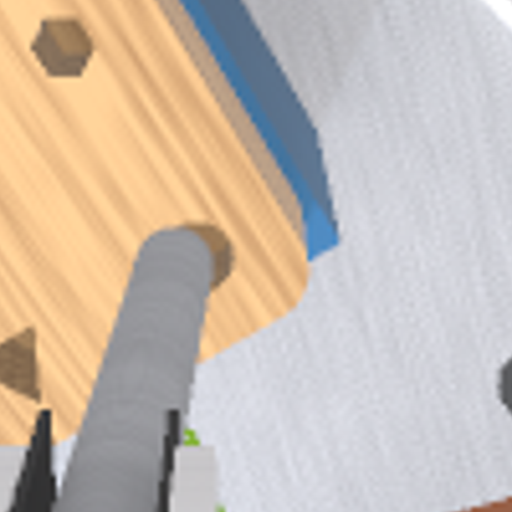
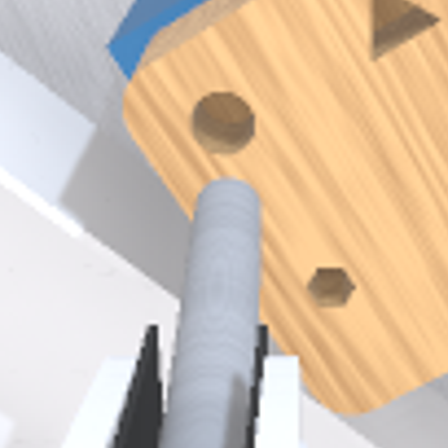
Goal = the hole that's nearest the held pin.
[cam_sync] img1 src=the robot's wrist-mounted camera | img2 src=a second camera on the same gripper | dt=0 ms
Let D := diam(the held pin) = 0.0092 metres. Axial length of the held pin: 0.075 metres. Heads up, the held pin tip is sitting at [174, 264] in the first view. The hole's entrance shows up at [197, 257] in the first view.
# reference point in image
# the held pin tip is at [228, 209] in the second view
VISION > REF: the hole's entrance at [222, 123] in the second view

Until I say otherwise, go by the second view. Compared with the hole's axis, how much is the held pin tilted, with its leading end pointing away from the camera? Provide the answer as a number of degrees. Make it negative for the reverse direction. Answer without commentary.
1
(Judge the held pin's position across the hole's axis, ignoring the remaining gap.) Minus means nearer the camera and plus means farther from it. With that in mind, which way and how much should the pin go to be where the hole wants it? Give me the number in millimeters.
-5.0 mm
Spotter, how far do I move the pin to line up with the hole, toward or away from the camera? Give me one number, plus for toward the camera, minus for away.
+5.0 mm
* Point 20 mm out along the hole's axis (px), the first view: [192, 307]
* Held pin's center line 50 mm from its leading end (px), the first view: [129, 446]
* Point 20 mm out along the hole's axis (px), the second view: [212, 168]
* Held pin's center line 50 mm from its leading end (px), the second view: [214, 380]
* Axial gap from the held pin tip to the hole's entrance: 20.8 mm
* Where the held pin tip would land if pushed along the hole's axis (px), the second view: [237, 159]
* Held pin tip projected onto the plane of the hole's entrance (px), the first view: [181, 216]
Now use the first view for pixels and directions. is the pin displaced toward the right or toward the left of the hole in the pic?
toward the left
